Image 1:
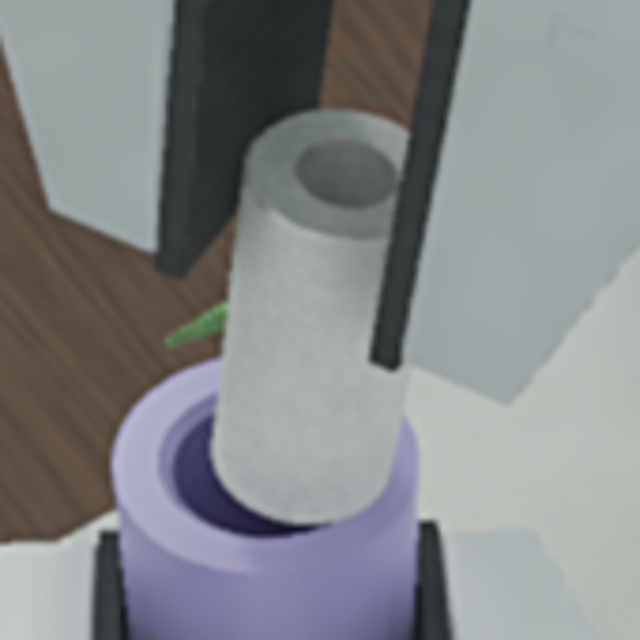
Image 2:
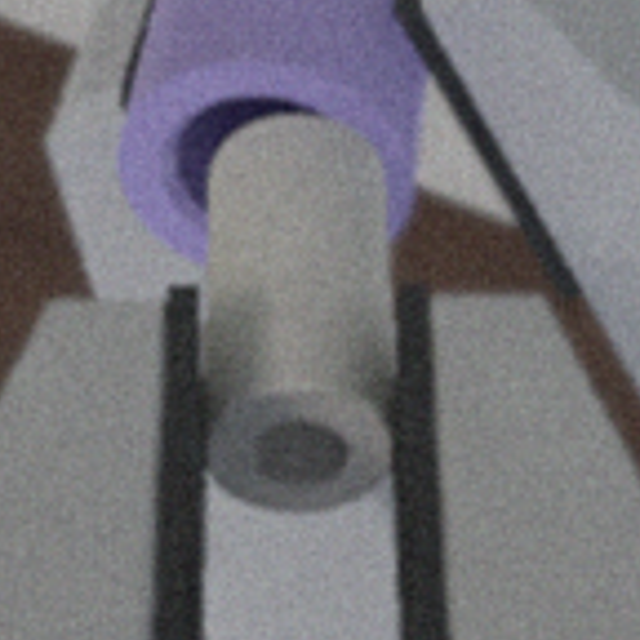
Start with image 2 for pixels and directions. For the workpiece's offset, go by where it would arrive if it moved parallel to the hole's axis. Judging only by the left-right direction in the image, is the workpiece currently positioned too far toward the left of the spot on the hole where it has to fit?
No
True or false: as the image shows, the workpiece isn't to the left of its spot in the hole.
True
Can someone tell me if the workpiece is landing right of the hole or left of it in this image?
It's landing right of it.
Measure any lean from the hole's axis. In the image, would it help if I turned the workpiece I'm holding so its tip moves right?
Yes
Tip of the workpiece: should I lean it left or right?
Right.
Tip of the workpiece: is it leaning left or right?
Left.
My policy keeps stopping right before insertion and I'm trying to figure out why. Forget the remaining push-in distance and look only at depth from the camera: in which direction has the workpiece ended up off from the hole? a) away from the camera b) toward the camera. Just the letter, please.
b
